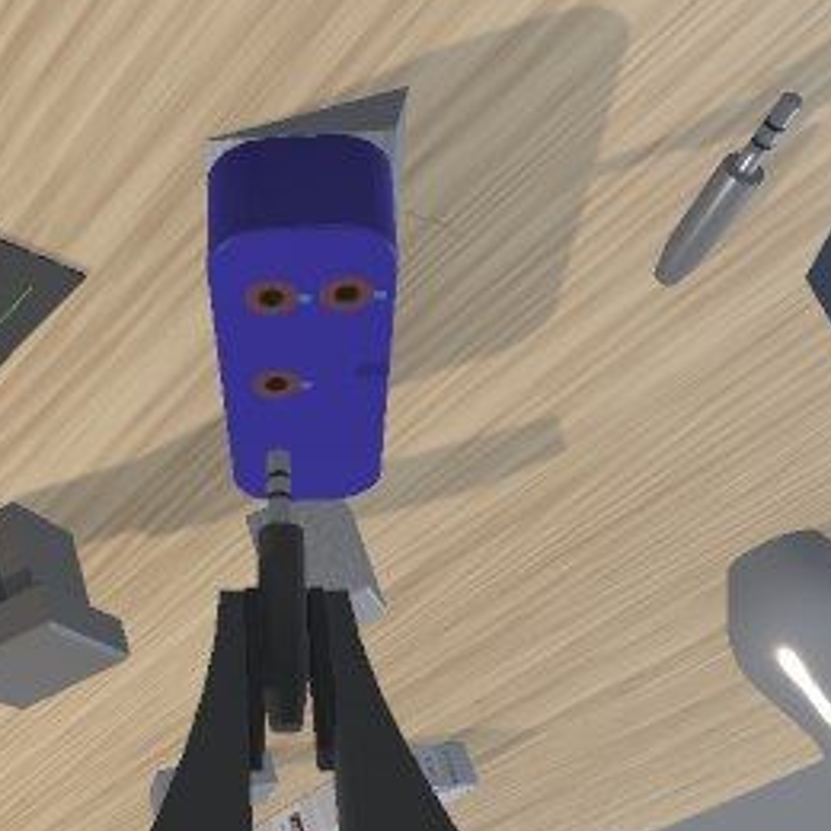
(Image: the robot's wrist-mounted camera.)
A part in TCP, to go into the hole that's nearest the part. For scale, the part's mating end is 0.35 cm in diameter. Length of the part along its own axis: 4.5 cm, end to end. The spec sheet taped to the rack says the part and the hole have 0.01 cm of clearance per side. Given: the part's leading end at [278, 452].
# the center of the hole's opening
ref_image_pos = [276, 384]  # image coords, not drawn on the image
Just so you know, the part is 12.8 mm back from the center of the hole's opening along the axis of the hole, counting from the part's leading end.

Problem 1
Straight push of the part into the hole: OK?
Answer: Yes. It's lined up and straight, so guide it straight in.
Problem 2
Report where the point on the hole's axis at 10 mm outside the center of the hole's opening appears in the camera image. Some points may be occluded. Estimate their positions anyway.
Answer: [277, 438]
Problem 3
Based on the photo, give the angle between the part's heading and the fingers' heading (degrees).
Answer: 28 degrees
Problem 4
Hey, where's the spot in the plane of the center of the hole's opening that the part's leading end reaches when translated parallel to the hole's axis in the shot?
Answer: [276, 382]
